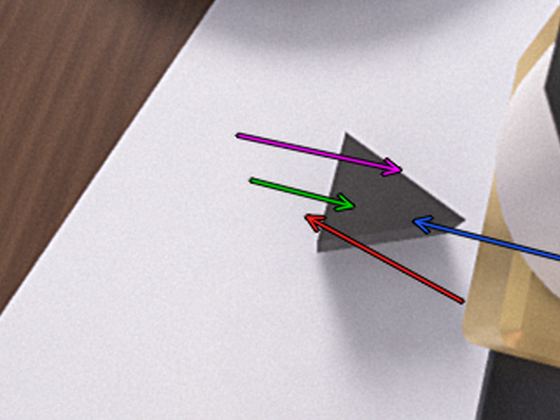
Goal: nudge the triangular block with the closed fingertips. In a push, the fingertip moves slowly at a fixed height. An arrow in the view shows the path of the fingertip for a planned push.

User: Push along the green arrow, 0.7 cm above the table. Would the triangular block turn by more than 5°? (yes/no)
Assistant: no
